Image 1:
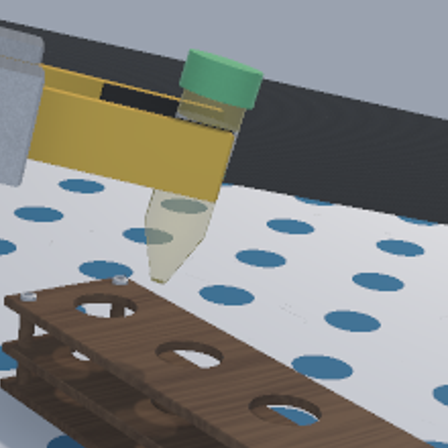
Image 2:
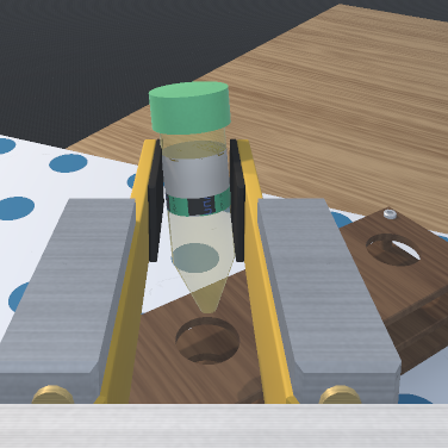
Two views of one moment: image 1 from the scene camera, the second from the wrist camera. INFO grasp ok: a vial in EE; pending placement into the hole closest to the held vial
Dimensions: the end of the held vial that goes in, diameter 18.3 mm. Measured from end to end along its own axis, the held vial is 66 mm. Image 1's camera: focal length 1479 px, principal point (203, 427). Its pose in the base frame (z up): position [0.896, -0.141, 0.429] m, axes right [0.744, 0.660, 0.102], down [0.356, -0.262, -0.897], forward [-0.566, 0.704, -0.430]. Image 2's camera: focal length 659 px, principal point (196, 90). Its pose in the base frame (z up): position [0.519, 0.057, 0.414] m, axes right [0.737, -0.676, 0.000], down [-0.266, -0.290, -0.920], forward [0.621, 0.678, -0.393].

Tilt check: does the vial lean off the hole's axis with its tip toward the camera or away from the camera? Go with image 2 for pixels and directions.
Toward
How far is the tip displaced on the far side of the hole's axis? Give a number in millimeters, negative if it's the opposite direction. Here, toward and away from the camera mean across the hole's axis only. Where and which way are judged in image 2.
-12
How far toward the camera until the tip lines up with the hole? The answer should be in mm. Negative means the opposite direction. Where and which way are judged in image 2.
-12
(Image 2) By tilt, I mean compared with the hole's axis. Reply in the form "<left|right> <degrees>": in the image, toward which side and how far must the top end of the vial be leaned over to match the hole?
right 5
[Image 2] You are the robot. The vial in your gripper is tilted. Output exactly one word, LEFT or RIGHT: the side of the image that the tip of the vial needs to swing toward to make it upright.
LEFT
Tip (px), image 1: (157, 281)
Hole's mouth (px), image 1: (189, 354)
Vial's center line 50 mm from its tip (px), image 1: (209, 116)
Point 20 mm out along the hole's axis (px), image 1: (196, 292)
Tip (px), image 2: (208, 309)
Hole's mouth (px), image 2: (207, 339)
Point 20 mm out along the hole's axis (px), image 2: (208, 290)
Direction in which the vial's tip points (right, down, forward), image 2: [0.09, 0.98, 0.19]
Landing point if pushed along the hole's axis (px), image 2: (207, 367)
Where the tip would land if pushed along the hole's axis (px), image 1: (151, 351)
